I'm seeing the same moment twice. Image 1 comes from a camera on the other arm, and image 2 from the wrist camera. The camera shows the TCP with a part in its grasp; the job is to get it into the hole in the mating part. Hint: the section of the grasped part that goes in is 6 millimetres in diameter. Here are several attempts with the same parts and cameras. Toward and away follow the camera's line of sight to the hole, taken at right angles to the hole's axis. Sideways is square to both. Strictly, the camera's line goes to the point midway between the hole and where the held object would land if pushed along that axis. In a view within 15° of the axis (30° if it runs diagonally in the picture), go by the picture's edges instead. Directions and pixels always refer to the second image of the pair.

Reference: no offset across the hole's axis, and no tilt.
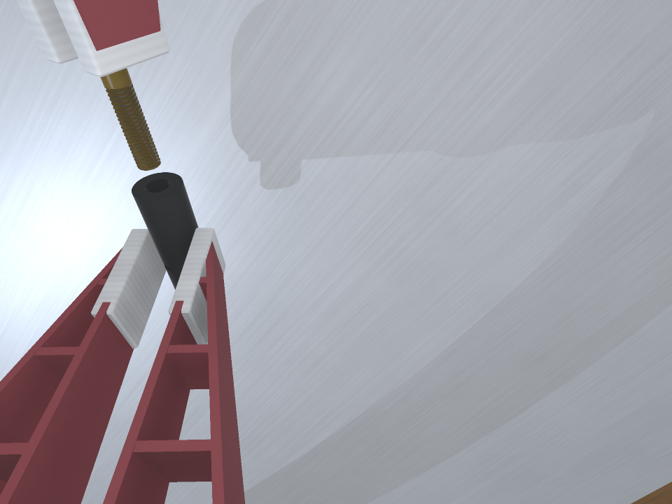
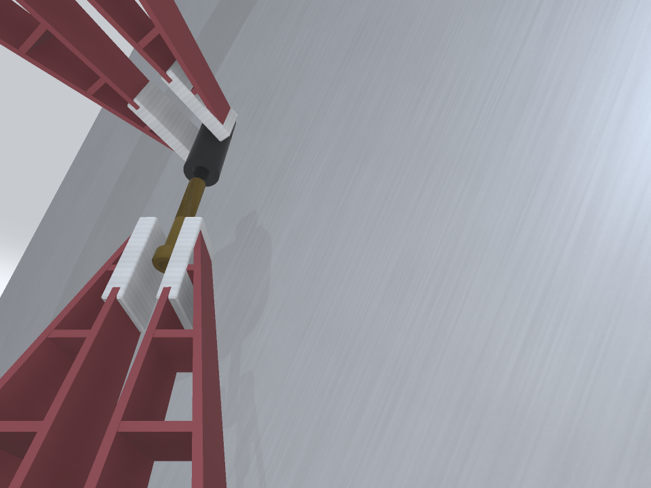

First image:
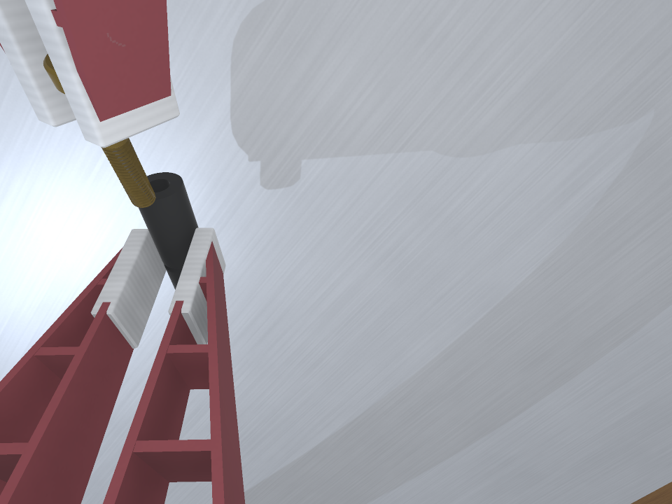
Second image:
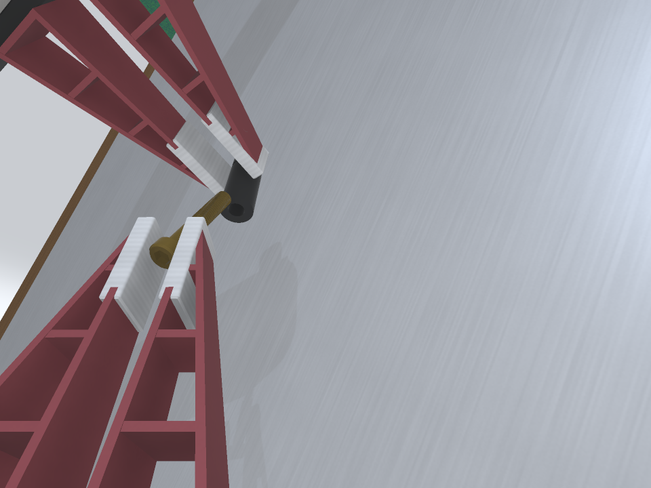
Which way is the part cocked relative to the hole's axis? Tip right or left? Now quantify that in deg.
17 degrees right
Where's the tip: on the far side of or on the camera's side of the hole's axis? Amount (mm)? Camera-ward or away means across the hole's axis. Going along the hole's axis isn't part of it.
5 mm to the camera's side
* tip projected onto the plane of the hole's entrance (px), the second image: (224, 196)
